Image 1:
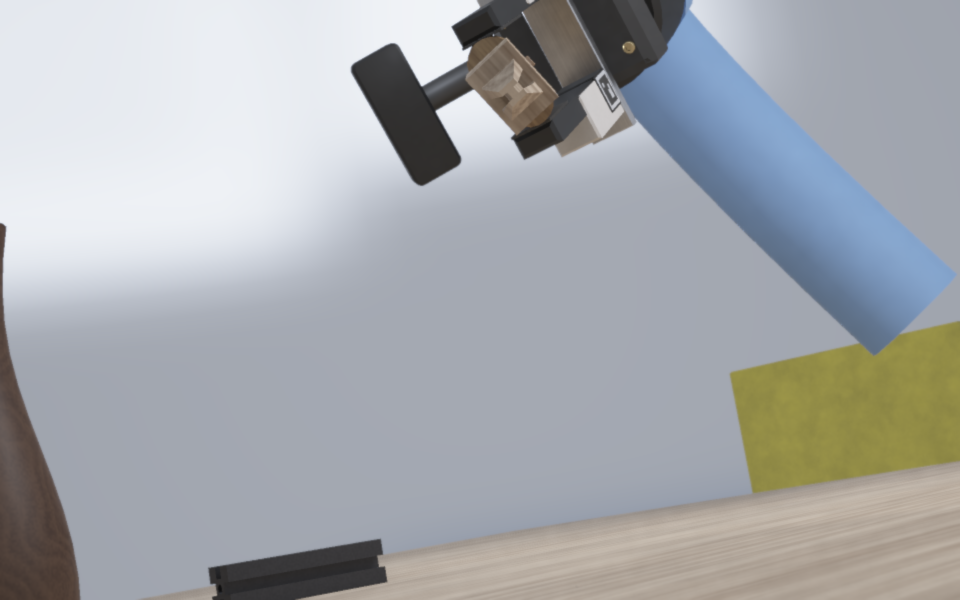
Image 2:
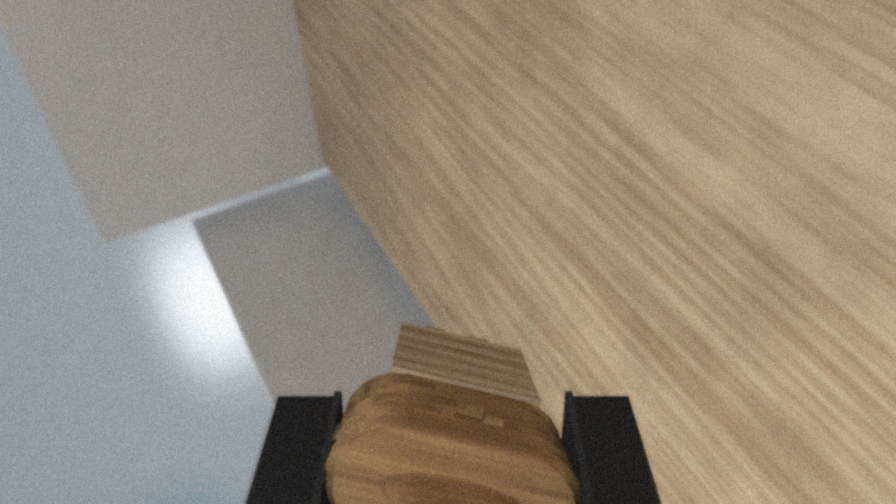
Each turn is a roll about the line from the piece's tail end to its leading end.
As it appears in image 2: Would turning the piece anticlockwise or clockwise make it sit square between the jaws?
anticlockwise
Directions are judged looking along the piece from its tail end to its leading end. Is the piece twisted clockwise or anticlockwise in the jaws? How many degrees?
clockwise, 14°
